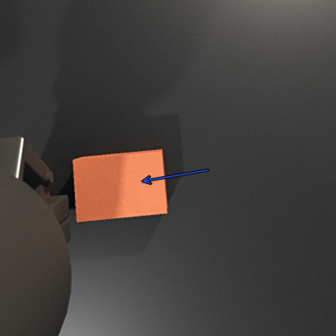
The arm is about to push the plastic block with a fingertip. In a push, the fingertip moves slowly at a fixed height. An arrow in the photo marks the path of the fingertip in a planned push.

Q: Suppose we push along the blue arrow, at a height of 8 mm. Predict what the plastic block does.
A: It slides along with almost no turn.
